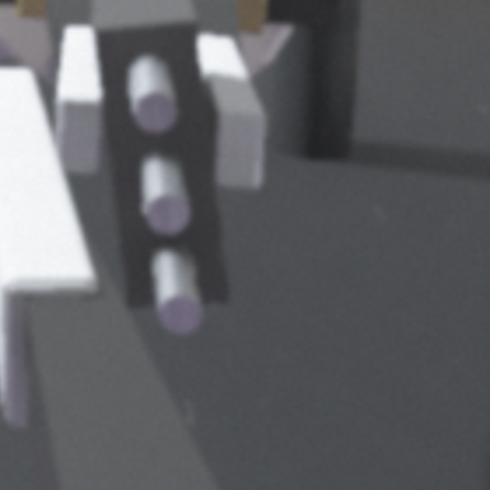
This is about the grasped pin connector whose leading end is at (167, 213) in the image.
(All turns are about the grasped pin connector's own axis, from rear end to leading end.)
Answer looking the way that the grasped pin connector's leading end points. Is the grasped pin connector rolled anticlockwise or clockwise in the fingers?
Clockwise
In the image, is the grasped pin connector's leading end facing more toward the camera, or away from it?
Toward
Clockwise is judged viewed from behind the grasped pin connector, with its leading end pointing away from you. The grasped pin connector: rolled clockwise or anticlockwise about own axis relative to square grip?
Clockwise
